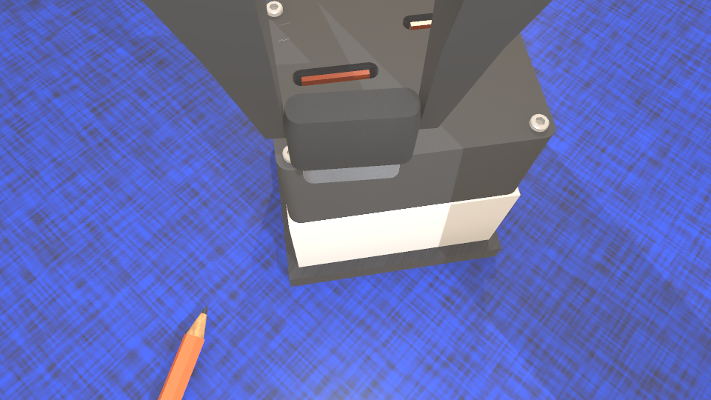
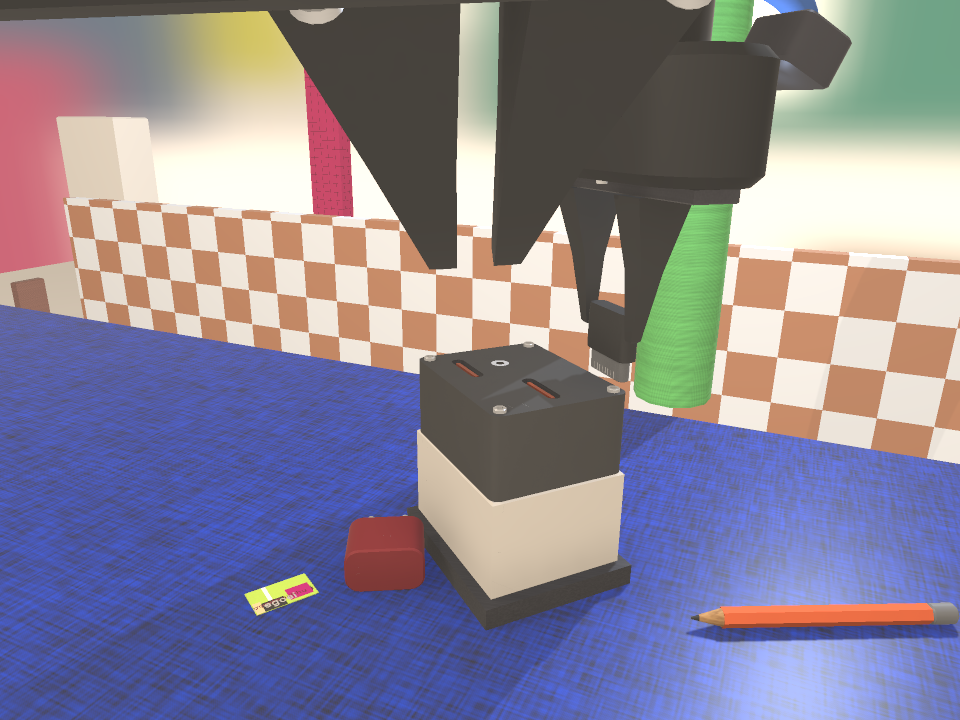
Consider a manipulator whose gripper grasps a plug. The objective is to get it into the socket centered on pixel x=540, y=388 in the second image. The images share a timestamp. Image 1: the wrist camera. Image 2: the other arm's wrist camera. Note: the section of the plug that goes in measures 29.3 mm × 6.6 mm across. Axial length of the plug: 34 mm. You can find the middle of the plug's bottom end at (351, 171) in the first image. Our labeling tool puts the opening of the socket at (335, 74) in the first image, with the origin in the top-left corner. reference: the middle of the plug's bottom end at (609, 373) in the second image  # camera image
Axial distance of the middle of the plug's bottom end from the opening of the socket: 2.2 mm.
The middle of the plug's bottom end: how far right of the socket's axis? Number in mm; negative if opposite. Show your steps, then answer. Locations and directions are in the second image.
Lower end at (609, 373), socket at (540, 388)
Gap along the axis ≈ 2.2 mm
Pushed straight in, it lands at (608, 377)
Its miss has a component of 67.4 px right
Scale that way ≈ 2.04 px/mm
Offset = 67.4 / 2.04 = 33.0 mm
So: 33.0
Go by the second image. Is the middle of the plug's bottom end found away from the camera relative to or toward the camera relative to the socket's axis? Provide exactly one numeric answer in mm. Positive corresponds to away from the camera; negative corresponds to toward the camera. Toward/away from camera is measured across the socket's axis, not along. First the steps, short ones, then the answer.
The second image: lower end at (609, 373), socket at (540, 388)
The first image: lower end at (351, 171), socket at (335, 74)
Let g be the gap along the axis, d the offset away from the second image's camera, and s the offset to the right in the second image
s ≈ 33.1 mm
In the second image it looks 9.0 mm out along the axis: 0.94 g + 0.35 d - 0.02 s = 9.0
In the first image it looks 4.1 mm across the axis (right is positive): 0.89 d - 0.46 s = 4.1
Solving: g = 2.2 mm, d = 21.7 mm
So: 21.7
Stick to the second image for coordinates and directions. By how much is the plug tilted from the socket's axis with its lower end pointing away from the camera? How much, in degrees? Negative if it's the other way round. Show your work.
If it were straight, the plug would be seen about 71° from end-on
It's seen about 71° from end-on
Its upper end leans 71 - 71 = 0°
So: 0
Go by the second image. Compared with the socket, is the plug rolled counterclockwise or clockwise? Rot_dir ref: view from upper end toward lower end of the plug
clockwise
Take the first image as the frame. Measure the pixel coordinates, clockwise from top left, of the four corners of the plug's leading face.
(303, 165), (396, 159), (399, 177), (304, 184)
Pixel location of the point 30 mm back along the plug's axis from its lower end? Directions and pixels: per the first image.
(352, 114)
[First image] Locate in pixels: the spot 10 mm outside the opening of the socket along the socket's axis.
(335, 53)
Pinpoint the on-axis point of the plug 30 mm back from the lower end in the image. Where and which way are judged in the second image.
(613, 315)
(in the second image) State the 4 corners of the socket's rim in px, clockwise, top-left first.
(519, 379), (531, 377), (563, 397), (550, 399)
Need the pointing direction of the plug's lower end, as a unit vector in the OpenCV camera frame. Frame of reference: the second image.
[-0.01, 0.95, 0.32]
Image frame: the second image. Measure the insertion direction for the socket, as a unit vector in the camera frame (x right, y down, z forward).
[-0.01, 0.95, 0.32]
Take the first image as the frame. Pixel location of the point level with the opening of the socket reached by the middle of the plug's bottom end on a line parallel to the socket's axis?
(351, 175)
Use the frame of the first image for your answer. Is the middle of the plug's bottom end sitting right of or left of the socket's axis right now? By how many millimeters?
right, 5.0 mm
